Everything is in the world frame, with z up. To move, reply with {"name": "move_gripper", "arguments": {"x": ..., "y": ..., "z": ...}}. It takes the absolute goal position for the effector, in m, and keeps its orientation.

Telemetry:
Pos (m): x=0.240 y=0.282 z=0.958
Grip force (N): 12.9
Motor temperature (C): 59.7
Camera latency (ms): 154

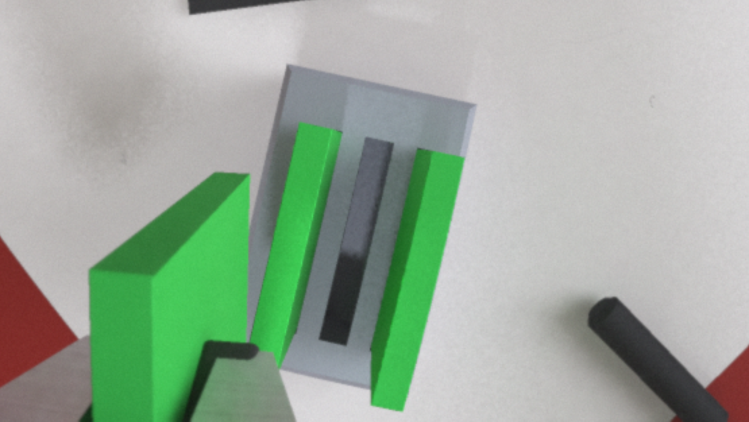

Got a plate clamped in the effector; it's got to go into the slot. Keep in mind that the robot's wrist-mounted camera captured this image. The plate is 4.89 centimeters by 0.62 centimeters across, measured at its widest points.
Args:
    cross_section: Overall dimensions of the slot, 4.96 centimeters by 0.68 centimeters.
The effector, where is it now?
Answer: x=0.240 y=0.282 z=0.958
